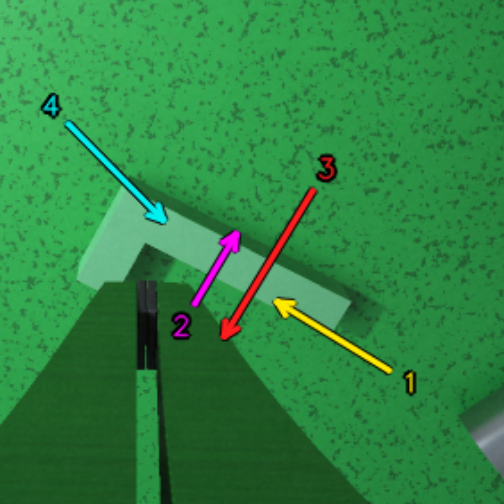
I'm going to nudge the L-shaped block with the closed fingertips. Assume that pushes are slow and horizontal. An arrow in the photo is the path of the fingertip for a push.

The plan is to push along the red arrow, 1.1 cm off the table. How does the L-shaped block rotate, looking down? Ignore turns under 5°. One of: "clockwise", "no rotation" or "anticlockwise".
clockwise

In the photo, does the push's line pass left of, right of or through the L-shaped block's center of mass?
Right of it

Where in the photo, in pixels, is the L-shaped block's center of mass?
(203, 253)

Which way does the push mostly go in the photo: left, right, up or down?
down

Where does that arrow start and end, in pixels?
From (312, 190) to (224, 336)
